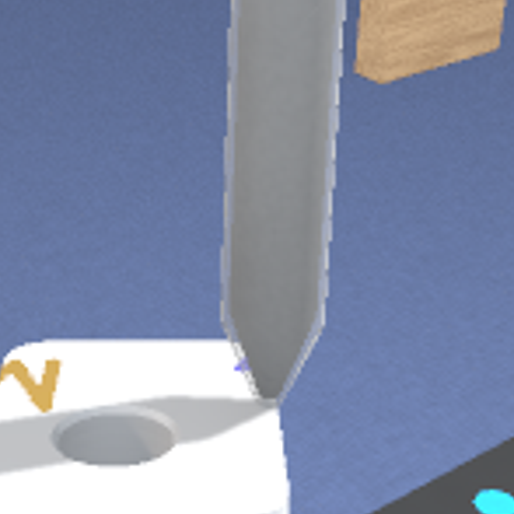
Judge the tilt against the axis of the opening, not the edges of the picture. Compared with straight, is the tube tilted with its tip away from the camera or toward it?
It's tilted with its tip away from the camera.
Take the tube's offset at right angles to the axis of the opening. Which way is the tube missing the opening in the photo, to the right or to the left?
It's missing it to the right.
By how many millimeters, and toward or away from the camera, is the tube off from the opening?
5.2 mm away from the camera.
